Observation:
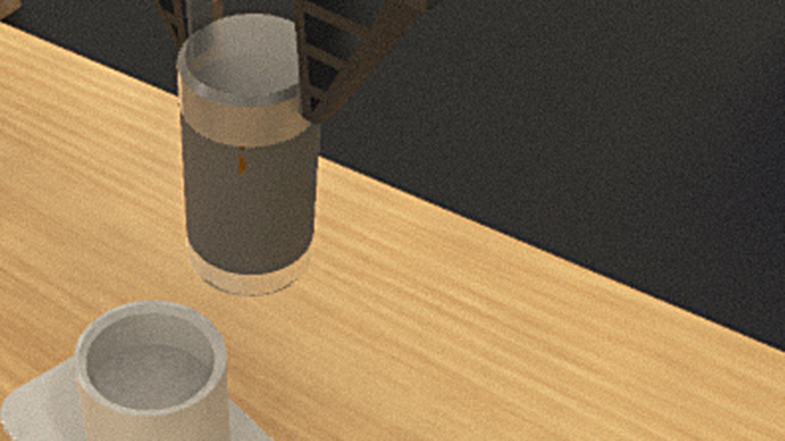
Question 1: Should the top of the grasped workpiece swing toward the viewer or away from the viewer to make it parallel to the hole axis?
away

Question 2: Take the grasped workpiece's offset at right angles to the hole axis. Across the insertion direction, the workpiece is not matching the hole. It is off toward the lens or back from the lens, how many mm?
Back from the lens, 22 mm.

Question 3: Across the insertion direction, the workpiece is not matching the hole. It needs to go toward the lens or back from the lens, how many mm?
Toward the lens, 22 mm.

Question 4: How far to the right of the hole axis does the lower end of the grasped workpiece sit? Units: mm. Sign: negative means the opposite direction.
+31

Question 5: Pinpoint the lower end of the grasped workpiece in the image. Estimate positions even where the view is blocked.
(249, 253)

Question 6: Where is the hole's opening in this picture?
(148, 355)

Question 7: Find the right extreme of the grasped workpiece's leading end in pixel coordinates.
(304, 250)

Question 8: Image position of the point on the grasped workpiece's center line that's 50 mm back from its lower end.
(249, 128)

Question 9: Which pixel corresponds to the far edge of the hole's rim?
(147, 308)

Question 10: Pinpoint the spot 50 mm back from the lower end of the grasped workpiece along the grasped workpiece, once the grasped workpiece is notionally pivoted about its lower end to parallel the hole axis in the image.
(245, 118)

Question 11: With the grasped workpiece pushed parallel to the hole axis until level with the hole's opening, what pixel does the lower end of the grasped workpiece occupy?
(250, 295)
